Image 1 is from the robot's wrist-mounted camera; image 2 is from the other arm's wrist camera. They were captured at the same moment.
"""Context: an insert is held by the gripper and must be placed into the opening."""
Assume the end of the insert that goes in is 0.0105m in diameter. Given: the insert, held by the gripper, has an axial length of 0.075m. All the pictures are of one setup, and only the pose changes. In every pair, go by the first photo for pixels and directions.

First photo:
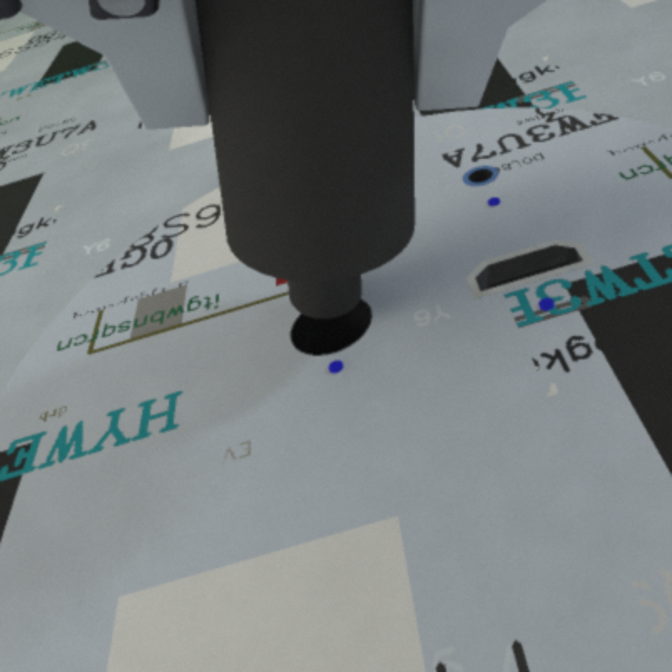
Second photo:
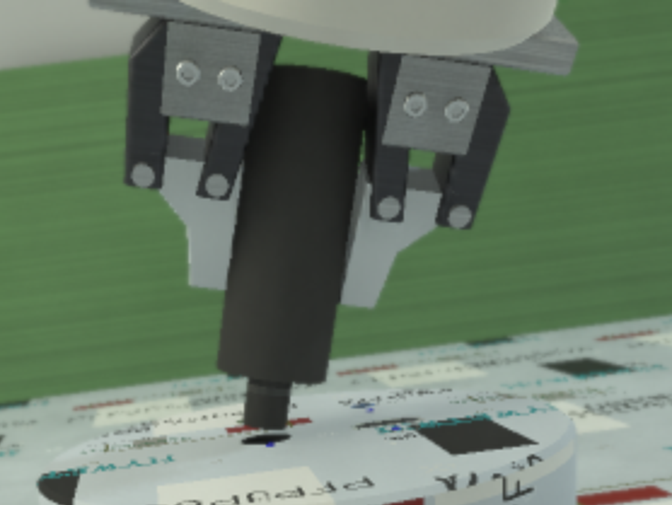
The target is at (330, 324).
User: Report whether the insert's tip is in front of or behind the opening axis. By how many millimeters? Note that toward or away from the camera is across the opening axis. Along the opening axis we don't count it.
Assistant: 3 mm behind
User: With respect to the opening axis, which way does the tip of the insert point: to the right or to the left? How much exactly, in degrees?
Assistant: 13° left
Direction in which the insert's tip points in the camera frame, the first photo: [0.04, 0.90, 0.44]

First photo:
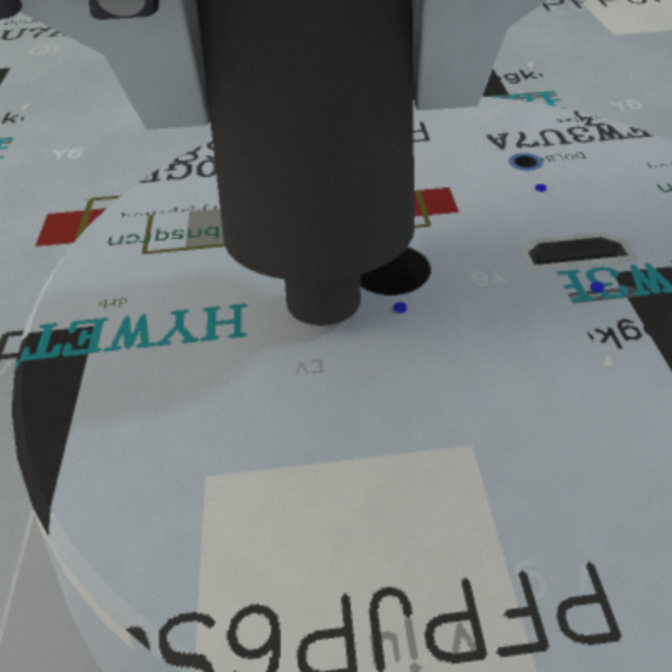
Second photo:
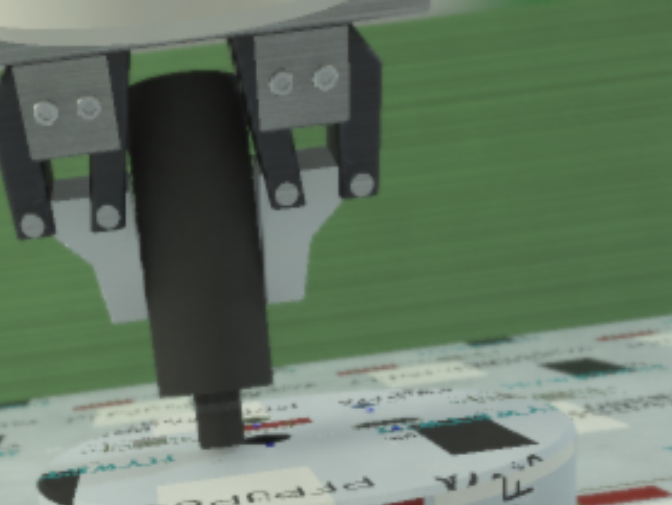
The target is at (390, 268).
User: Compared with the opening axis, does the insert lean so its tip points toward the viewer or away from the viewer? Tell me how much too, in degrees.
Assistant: 7° toward
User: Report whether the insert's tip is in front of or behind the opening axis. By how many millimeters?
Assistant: 9 mm in front
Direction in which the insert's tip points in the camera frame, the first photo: [0.04, 0.93, 0.37]

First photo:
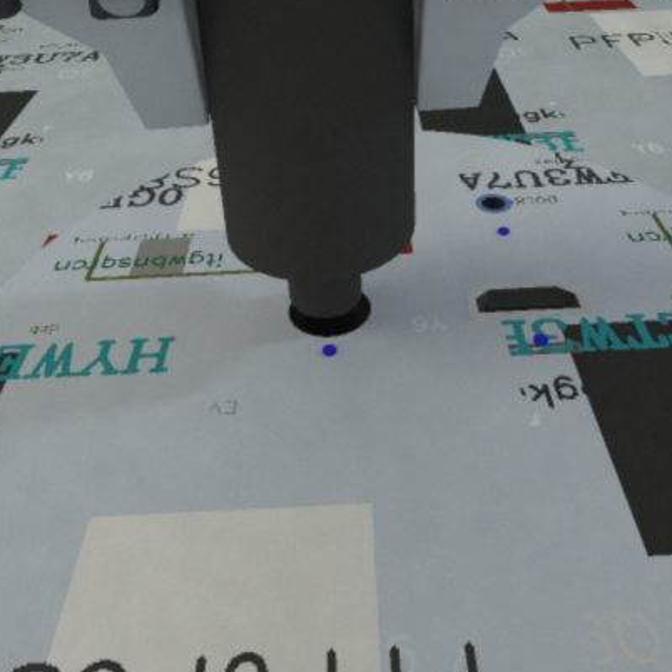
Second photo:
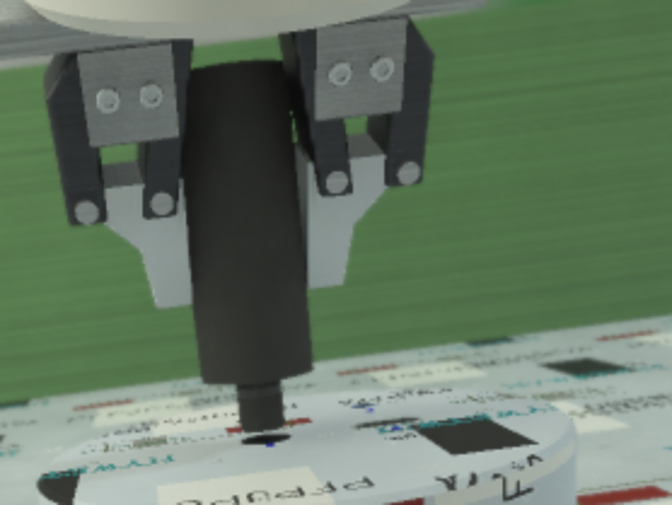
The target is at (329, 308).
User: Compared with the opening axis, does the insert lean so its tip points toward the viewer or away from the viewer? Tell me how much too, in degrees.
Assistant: 0°
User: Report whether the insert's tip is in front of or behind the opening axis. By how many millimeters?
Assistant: 0 mm
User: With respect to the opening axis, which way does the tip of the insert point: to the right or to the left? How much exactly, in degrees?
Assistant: 0°
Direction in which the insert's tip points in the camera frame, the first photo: [0.04, 0.89, 0.44]
